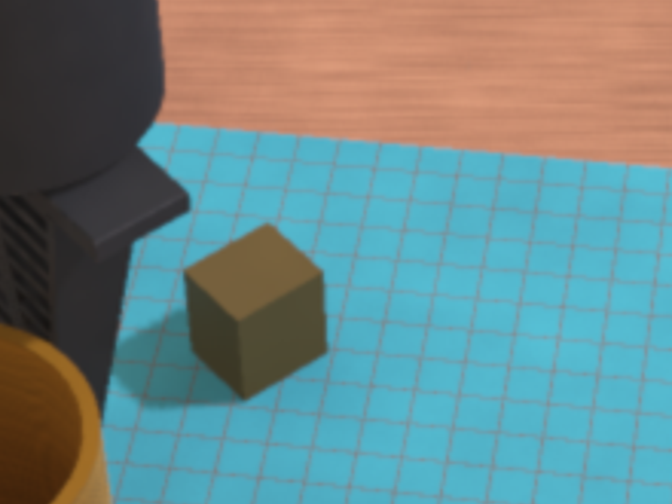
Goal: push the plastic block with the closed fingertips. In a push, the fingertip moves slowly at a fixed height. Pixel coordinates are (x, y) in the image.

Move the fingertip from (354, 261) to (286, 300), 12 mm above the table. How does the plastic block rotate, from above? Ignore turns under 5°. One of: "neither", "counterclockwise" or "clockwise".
neither
